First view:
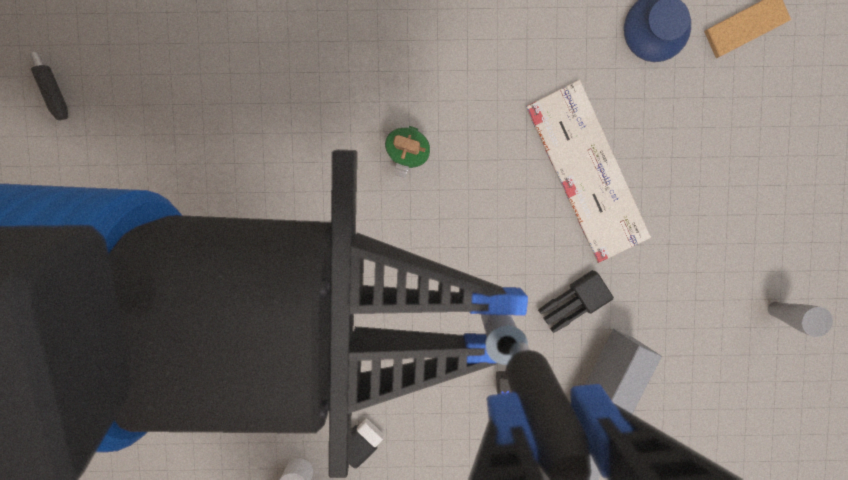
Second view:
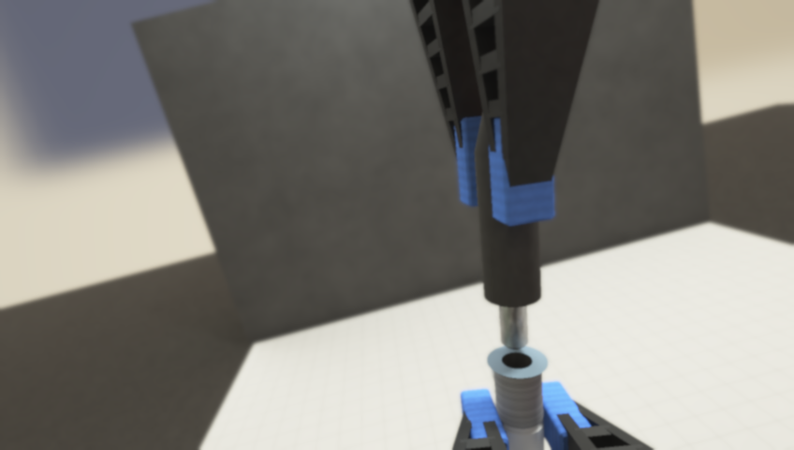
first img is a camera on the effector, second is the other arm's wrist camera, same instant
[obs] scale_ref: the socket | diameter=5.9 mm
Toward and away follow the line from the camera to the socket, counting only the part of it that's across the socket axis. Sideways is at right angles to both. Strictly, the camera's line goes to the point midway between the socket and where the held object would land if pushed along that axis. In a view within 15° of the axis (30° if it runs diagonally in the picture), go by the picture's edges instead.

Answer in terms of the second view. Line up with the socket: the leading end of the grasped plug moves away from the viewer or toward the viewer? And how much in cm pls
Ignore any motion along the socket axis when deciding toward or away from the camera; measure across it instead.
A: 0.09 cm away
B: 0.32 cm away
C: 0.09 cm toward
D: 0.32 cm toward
D
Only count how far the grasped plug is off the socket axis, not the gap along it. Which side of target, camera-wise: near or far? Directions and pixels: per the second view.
Far.
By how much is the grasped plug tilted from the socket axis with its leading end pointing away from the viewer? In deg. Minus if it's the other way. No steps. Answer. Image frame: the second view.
0
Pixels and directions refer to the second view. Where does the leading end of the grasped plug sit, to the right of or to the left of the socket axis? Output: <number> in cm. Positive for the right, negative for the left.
-0.03
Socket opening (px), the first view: (506, 345)
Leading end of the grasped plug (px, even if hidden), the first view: (519, 350)
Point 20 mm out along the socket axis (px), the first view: (521, 383)
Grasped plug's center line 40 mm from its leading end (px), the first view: (559, 447)
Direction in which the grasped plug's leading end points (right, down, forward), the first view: [0.01, -0.22, 0.98]
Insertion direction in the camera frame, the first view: [0.01, -0.22, 0.98]
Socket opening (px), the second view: (516, 360)
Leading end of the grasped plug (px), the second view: (514, 344)
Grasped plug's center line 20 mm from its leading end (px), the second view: (510, 251)
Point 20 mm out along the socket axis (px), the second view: (512, 265)
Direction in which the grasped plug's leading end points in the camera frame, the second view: [0.11, 0.96, 0.25]
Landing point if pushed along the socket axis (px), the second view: (514, 351)
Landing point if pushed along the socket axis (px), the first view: (518, 347)
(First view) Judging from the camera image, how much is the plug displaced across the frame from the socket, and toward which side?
2.6 mm toward the right
